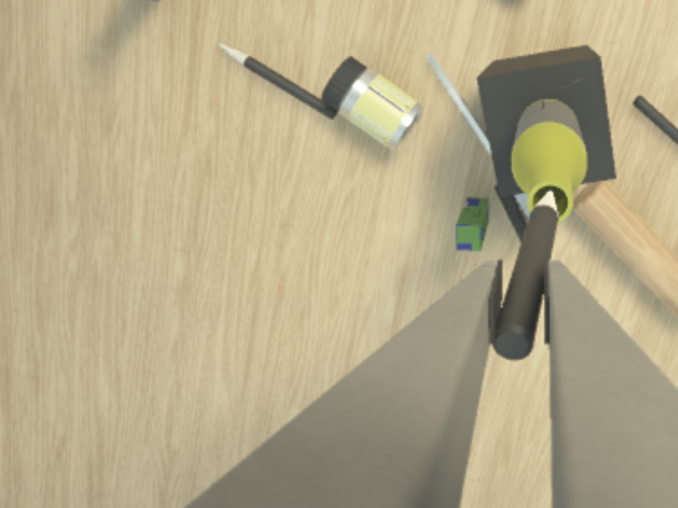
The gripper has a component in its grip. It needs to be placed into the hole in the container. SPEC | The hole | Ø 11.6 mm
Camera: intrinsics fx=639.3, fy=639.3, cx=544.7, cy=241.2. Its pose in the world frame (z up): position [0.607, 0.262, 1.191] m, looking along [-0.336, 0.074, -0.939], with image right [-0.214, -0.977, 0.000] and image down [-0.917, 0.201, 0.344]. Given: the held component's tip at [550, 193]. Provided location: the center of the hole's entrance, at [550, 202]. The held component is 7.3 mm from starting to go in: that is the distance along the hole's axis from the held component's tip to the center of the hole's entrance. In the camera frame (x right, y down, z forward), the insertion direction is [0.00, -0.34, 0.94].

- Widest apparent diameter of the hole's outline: 36 px
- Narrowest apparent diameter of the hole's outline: 34 px

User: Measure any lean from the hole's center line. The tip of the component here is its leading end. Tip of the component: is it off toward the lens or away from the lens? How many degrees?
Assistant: Toward the lens, 4°
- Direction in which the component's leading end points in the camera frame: [0.09, -0.41, 0.91]

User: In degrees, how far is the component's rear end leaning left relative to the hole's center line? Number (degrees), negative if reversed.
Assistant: 5

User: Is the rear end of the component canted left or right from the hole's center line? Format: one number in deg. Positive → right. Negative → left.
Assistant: -5

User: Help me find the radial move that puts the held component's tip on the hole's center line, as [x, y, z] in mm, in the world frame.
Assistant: [-5.0, 1.0, 0.0]
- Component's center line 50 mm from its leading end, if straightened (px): [551, 251]

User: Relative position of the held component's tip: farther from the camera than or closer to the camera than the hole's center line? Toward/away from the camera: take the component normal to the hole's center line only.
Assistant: Closer

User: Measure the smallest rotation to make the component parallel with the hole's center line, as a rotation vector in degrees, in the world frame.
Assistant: [6, 3, 0]
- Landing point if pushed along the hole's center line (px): [550, 187]
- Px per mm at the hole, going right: 3.1
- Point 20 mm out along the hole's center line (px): [550, 222]

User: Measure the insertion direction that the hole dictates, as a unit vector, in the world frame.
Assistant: [0.00, 0.00, -1.00]
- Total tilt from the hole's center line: 7 degrees
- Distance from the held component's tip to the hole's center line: 5.1 mm
